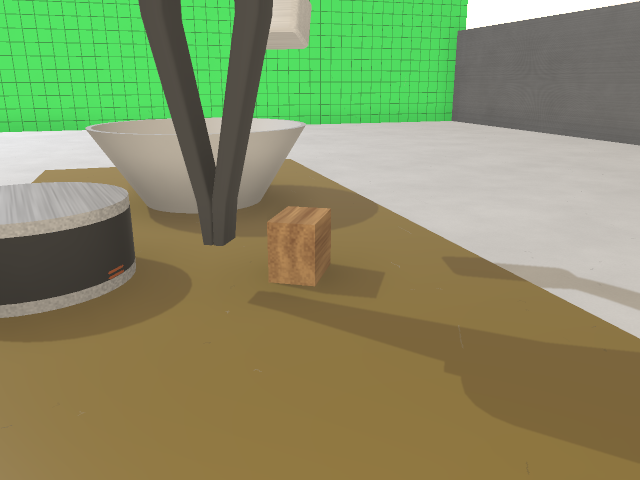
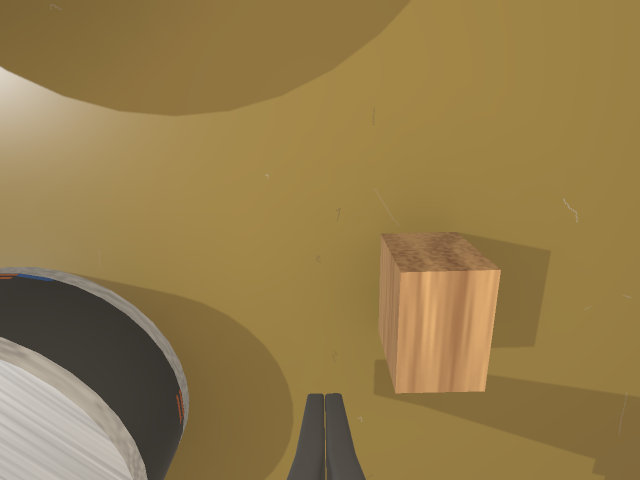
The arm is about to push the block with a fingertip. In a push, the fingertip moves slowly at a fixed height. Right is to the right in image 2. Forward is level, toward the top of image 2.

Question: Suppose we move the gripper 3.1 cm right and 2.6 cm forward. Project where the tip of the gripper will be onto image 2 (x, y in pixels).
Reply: [455, 326]

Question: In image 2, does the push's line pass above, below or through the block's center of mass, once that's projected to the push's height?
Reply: Below it

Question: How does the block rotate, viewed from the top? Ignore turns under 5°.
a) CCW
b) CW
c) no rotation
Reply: a
